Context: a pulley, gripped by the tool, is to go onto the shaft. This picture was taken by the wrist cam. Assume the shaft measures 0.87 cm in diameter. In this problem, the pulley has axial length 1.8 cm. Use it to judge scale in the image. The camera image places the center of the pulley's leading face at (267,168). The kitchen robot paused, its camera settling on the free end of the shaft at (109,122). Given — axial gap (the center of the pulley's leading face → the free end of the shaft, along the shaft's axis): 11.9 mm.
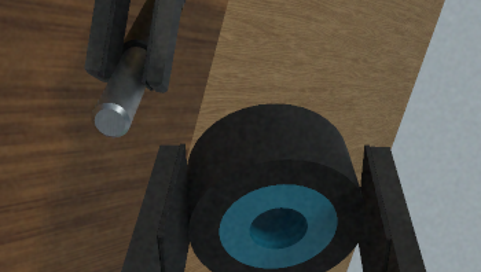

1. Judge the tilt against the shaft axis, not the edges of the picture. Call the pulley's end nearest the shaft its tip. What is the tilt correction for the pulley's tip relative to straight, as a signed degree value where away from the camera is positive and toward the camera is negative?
+6°
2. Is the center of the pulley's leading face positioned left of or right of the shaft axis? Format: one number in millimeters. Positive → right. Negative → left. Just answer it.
34.7
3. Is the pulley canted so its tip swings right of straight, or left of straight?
Left
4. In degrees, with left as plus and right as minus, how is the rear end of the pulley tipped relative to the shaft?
-9°
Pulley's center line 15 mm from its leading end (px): (276,219)
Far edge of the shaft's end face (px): (107,135)
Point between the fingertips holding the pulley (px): (274,188)
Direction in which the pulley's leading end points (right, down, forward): [-0.11, -0.68, 0.73]
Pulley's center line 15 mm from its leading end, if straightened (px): (266,210)
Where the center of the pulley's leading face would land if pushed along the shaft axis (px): (268,140)
